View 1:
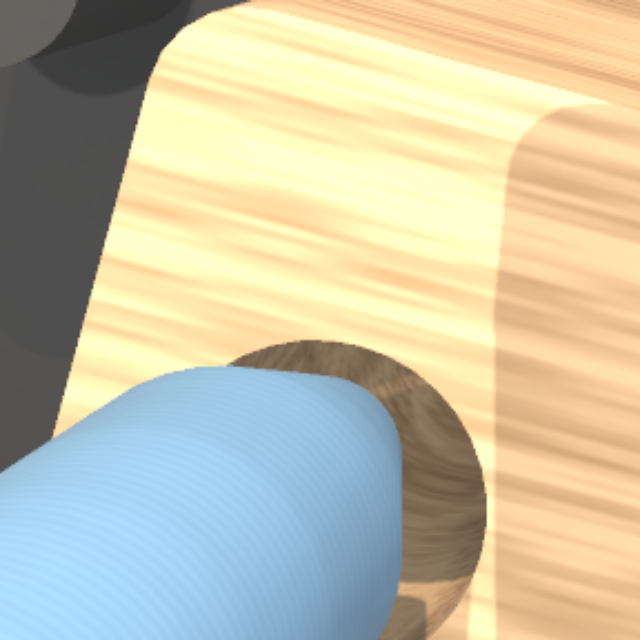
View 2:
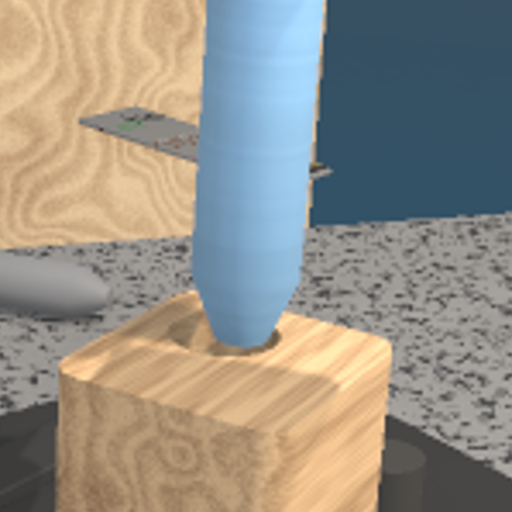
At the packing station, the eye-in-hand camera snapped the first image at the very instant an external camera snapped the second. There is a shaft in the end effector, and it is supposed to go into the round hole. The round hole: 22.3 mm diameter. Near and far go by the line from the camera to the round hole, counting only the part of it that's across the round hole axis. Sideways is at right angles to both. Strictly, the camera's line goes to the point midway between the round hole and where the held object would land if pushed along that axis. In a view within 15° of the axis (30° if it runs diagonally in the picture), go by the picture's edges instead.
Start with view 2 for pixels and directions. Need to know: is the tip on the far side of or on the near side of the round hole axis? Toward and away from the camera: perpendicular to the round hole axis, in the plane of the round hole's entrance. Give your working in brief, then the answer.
View 2: tip at (241, 336), round hole at (224, 333)
View 1: tip at (319, 457), round hole at (315, 510)
Let g be the gap along the axis, d the offset away from view 2's camera, and s the offset to the right in view 2
s ≈ 3.4 mm
In view 2 it looks -0.3 mm out along the axis: 0.92 g + 0.39 d = -0.3
In view 1 it looks -2.2 mm across the axis (down is positive): -0.54 d - 0.84 s = -2.2
Solving: g = 0.2 mm, d = -1.2 mm
=> near side

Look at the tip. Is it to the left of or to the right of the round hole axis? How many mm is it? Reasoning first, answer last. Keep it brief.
Tip at (241, 336), round hole at (224, 333)
Gap along the axis ≈ 0.2 mm
Pushed straight in, it lands at (241, 337)
Its miss has a component of 17.3 px right
Scale that way ≈ 5.13 px/mm
Offset = 17.3 / 5.13 = 3.4 mm
=> right, 3.4 mm

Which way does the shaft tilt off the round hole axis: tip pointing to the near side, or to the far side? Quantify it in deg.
0°
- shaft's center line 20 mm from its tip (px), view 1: (148, 612)
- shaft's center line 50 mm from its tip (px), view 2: (259, 85)
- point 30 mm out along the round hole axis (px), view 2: (233, 187)
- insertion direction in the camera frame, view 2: [-0.10, 0.92, 0.39]
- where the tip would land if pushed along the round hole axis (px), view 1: (320, 456)

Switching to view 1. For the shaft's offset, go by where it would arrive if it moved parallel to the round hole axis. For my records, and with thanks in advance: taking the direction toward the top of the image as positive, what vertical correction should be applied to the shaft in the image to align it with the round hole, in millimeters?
-2.3 mm

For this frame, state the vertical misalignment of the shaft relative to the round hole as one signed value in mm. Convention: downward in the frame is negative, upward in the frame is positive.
+2.3 mm
